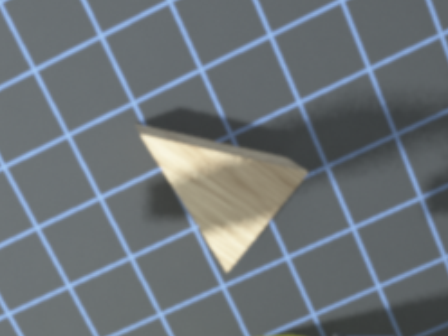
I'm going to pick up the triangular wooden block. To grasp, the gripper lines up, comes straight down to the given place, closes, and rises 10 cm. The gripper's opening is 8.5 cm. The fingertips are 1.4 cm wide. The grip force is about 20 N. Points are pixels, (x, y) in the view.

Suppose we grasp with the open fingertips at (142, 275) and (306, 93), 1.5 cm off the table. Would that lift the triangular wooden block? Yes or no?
Yes
